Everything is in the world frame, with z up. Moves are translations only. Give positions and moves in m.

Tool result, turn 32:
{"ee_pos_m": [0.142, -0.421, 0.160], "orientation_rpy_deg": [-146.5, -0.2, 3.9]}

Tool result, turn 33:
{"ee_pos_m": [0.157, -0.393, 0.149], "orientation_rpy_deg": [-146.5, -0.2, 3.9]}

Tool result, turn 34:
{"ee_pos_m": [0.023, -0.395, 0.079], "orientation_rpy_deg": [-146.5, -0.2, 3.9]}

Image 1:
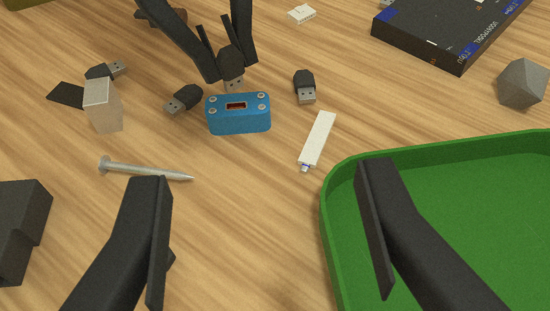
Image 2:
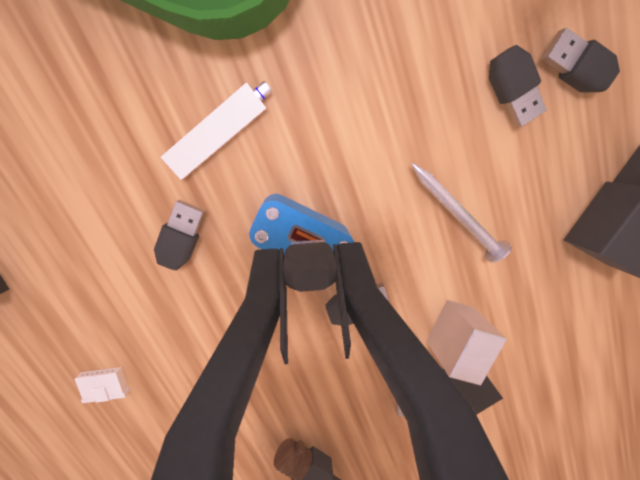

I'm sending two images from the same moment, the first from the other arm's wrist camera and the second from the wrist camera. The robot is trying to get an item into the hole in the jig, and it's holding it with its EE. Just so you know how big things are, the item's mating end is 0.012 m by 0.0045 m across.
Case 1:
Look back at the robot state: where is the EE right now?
[0.023, -0.395, 0.079]
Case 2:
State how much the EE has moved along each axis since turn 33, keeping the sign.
[-0.134, -0.002, -0.070]
